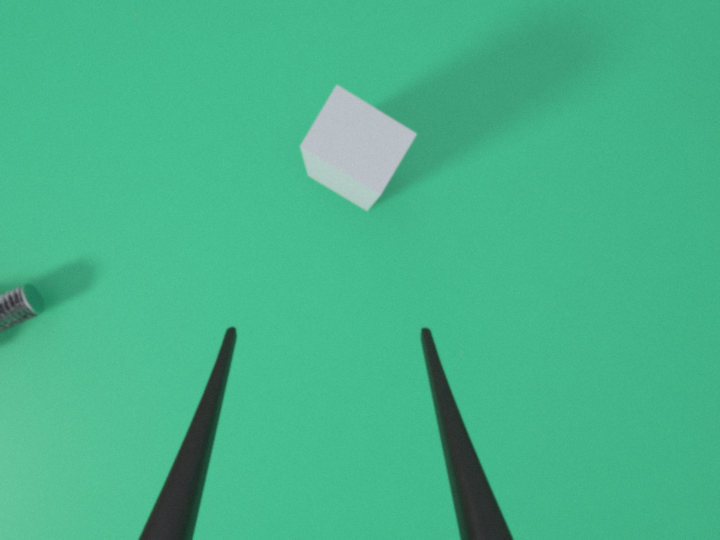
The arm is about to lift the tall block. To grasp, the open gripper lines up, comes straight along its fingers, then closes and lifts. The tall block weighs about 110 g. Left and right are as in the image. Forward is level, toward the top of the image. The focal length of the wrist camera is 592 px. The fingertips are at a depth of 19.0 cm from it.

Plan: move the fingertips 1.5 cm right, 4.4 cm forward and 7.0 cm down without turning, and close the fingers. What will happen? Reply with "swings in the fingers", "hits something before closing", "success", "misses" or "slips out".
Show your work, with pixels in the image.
Open fingertips: (296, 211) and (431, 212)
Their height above the table: 9.7 cm
Way in: clear.
Between the pads: nothing. They close 1.2 cm short of it.
Answer: misses
